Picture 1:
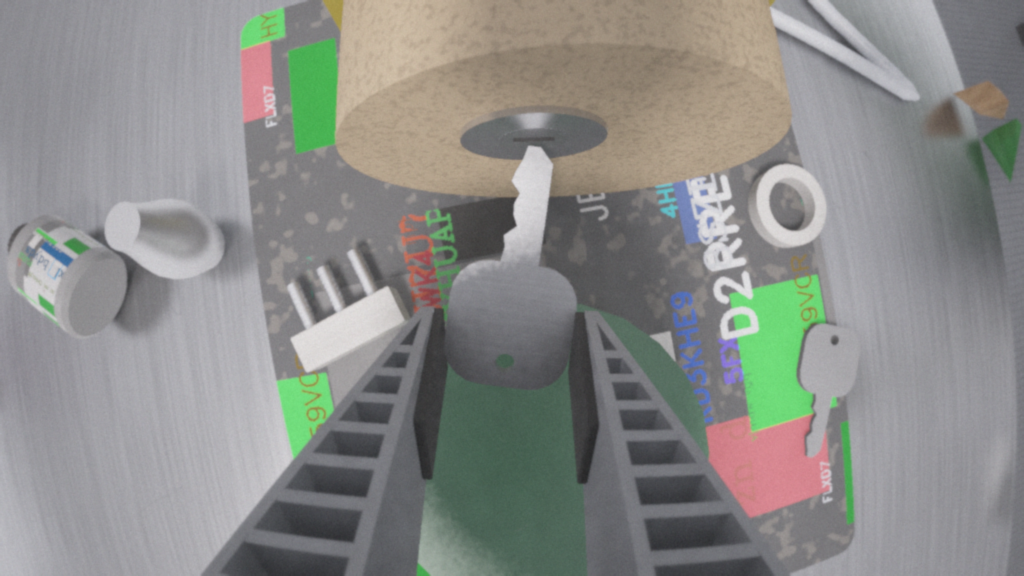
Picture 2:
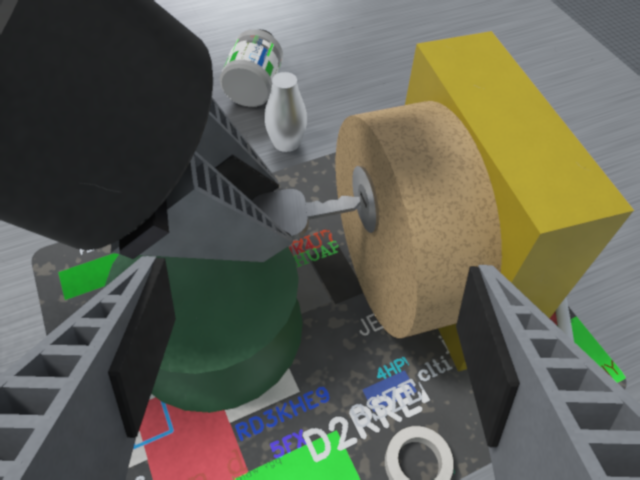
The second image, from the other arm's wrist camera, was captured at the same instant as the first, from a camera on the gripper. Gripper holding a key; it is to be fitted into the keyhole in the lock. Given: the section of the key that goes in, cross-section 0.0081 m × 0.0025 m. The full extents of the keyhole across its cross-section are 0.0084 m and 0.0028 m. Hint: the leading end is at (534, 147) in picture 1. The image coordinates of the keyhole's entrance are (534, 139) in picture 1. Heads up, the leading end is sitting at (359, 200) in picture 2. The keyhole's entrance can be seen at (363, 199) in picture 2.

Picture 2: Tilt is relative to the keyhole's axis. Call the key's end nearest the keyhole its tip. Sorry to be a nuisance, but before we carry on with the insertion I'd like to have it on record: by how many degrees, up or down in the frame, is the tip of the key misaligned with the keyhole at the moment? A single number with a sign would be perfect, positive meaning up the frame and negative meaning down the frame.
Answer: -2°
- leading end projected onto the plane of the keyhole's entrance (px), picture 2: (363, 199)
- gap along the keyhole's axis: 1.8 mm
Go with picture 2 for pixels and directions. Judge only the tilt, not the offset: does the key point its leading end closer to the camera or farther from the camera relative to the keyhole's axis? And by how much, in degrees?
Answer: 15° closer
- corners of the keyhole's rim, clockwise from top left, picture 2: (360, 190), (367, 204), (366, 209), (360, 194)
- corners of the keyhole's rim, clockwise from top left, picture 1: (513, 137), (555, 136), (554, 140), (513, 142)
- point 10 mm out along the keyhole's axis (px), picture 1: (536, 187)
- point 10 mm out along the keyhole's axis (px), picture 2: (341, 204)
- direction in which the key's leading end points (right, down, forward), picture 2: [0.98, -0.18, -0.07]
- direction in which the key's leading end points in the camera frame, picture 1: [0.14, -0.98, -0.13]
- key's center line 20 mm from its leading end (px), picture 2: (315, 209)
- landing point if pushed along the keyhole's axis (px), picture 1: (534, 139)
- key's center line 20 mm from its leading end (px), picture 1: (521, 245)
